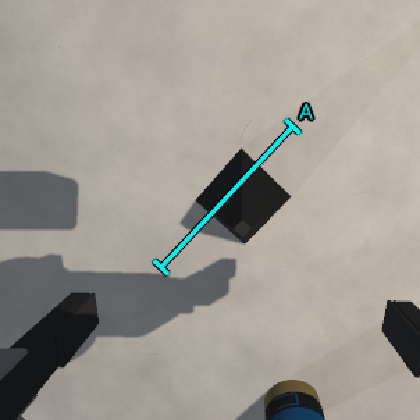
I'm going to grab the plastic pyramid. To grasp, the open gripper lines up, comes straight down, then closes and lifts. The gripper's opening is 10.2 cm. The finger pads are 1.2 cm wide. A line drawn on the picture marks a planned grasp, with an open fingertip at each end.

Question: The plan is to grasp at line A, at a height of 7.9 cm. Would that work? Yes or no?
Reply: No
